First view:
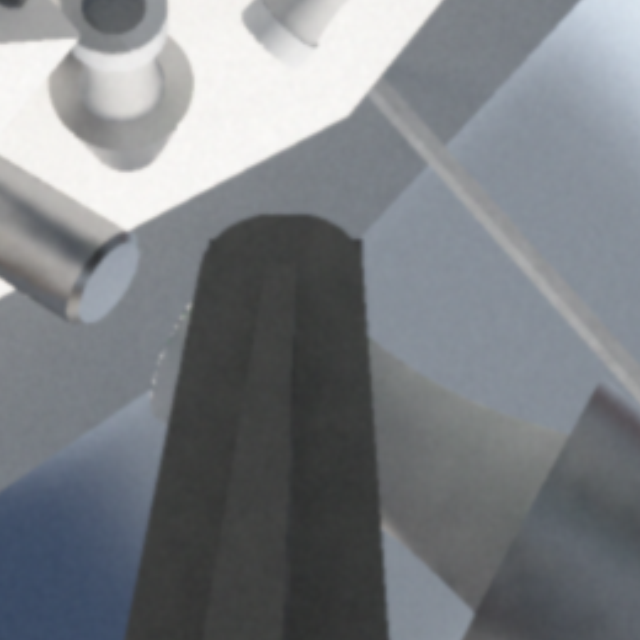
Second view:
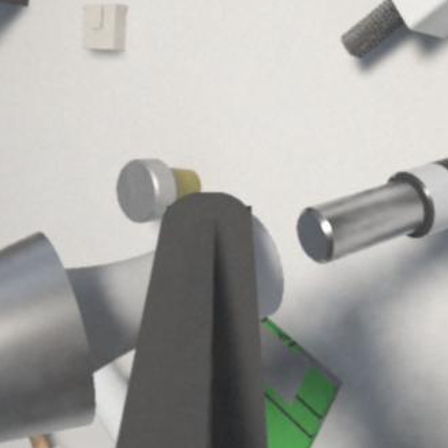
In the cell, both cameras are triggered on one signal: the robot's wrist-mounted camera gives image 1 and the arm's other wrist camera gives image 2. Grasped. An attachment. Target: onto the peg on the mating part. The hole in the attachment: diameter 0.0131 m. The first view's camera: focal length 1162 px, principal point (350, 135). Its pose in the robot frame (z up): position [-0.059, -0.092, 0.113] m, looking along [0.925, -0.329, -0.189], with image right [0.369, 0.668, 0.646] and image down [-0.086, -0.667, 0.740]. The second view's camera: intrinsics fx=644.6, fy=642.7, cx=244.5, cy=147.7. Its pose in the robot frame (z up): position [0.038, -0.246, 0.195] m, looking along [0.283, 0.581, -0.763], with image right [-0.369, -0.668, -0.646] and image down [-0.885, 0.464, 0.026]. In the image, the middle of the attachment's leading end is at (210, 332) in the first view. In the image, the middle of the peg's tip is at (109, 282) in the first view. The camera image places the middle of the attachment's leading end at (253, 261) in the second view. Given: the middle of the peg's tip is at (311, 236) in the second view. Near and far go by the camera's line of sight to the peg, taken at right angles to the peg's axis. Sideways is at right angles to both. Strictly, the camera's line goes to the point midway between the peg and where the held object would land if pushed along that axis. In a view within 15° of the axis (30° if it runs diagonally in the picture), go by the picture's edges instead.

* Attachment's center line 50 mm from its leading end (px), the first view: (617, 580)
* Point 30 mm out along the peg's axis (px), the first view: (325, 414)
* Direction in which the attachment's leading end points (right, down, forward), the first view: [-0.85, -0.44, 0.30]
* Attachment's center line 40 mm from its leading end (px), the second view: (58, 326)
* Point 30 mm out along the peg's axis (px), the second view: (185, 278)
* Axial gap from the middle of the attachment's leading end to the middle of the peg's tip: 14 mm
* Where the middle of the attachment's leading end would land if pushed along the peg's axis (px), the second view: (309, 243)
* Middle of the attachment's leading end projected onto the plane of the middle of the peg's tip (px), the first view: (110, 271)

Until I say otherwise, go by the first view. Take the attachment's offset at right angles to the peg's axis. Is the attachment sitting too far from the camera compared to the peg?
No

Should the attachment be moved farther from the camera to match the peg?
Yes

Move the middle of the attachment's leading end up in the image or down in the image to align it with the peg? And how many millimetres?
Down, 1 mm

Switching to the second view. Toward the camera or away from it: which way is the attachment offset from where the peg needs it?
Away

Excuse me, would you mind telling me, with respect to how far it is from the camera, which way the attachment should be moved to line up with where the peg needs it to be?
Nearer the camera
